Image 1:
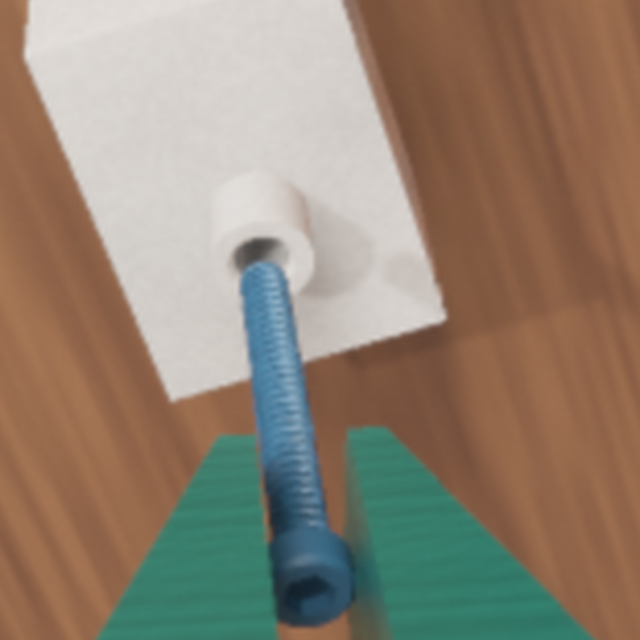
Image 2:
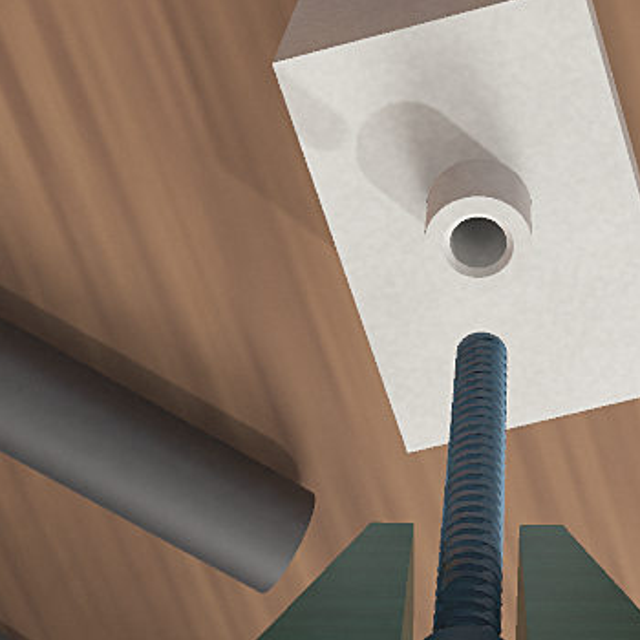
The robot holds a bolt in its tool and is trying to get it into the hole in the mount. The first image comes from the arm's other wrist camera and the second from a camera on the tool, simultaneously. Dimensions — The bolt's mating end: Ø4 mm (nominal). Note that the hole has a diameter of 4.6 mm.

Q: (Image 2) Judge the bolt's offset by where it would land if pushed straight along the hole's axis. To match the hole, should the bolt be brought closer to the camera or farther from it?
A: Closer

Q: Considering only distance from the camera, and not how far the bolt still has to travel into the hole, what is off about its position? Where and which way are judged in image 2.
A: It is too far from the camera

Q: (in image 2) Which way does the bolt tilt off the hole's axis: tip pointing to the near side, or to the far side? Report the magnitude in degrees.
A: Near side, 2°

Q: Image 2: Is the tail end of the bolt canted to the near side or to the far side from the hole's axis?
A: Far side
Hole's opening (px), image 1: (262, 263)
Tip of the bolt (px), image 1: (263, 280)
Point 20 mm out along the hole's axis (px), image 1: (280, 432)
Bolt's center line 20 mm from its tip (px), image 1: (289, 457)
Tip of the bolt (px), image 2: (482, 352)
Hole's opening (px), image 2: (478, 246)
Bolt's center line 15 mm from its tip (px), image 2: (474, 487)
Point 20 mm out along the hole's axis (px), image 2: (474, 394)
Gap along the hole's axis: 8.0 mm
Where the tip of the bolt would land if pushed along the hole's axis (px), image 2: (482, 296)
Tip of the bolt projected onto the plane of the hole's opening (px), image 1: (256, 219)

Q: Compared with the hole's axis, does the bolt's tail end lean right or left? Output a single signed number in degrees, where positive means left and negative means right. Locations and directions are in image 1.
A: -1
